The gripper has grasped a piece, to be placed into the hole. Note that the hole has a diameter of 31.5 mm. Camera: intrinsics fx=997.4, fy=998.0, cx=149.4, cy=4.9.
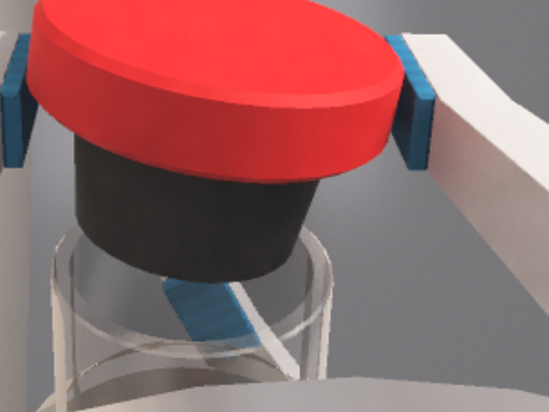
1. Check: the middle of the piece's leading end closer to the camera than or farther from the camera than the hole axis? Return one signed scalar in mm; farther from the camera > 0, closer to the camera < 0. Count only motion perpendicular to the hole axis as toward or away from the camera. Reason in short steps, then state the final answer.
Leading end at (184, 220), hole at (191, 260)
Gap along the axis ≈ 7.7 mm
Pushed straight in, it lands at (183, 272)
Its miss has a component of 11.8 px closer to the camera
Scale that way ≈ 4.62 px/mm
Offset = 11.8 / 4.62 = 2.6 mm
Final answer: -2.6
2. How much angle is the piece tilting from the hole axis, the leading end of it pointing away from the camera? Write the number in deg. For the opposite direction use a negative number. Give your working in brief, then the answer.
If it were straight, the piece would be seen about 57° from end-on
It's seen about 62° from end-on
Its back end leans 62 - 57 = 5° farther from the camera, so its leading end points closer to the camera
Final answer: -5
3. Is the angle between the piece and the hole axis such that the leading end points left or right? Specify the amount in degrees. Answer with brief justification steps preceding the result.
Leading end at (184, 220)
20 mm back along its center line: (210, 71)
If it were straight, that would be at (186, 73)
The difference has a component of 24.0 px right
At about 8.47 px/mm, that's 24.0 / 8.47 = 2.8 mm
Its back end leans asin(2.8 / 20) = 8° that way, so its leading end points left
Final answer: 8 degrees left
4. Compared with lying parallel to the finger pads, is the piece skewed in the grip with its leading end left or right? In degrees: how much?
8 degrees left
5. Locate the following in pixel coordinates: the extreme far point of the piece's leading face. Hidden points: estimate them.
(184, 171)
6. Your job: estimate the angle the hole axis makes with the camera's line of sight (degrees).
55
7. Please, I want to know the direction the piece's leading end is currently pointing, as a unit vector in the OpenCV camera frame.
[-0.15, 0.95, 0.29]
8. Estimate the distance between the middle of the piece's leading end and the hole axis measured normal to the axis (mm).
2.7
